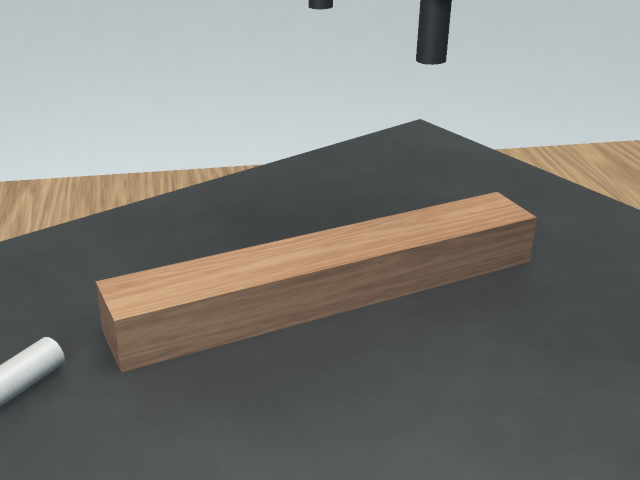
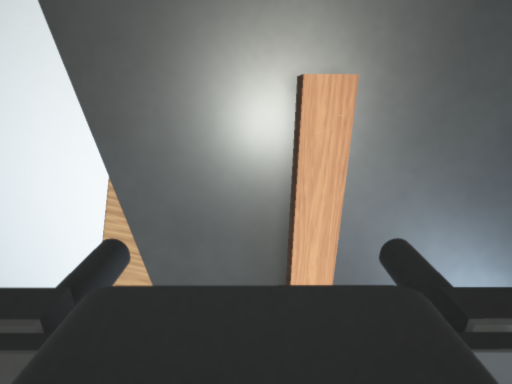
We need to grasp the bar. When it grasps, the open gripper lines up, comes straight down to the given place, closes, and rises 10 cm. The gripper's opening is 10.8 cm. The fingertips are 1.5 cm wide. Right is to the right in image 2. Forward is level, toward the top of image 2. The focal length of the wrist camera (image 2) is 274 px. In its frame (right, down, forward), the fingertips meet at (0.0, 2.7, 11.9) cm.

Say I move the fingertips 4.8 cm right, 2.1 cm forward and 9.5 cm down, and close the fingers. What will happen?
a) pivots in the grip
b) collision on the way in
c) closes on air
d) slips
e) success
c

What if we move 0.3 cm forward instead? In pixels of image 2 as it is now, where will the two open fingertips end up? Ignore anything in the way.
(129, 247) and (381, 247)

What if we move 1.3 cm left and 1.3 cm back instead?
(106, 279) and (347, 279)

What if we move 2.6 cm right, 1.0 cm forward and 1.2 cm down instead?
(194, 220) and (428, 220)

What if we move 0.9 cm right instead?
(151, 253) and (401, 253)

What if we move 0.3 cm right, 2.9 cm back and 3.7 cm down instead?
(169, 261) and (351, 261)

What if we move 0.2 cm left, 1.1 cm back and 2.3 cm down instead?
(149, 246) and (354, 246)

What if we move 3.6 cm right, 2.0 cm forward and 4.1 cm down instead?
(221, 181) and (418, 181)
